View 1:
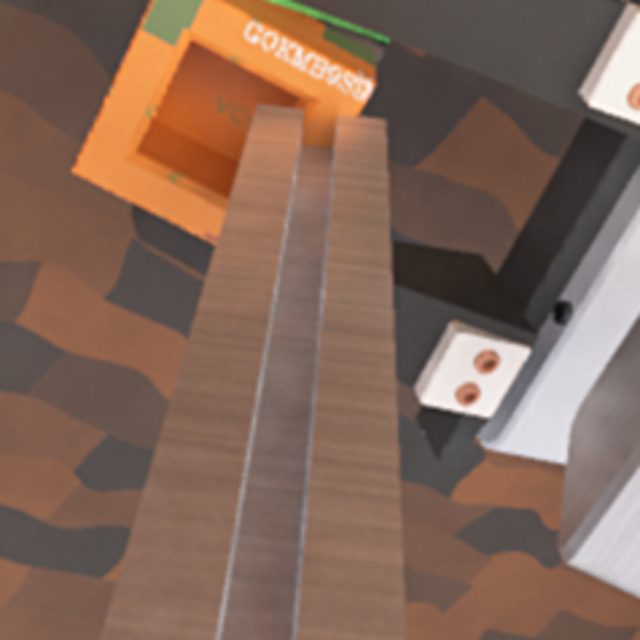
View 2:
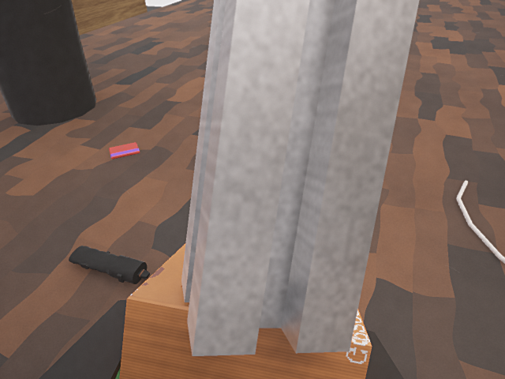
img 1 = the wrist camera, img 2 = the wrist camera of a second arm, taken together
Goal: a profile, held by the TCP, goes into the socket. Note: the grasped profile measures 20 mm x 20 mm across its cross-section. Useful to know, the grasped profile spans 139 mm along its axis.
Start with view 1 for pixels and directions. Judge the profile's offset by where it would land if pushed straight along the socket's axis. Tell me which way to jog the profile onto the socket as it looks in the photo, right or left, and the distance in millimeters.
Left, 16.0 millimeters
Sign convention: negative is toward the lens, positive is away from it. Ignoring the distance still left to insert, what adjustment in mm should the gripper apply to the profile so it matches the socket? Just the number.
-3.0
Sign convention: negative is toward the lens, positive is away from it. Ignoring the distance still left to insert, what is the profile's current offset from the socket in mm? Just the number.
3.0
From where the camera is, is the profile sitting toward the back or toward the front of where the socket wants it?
back
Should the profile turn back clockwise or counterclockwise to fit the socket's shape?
clockwise
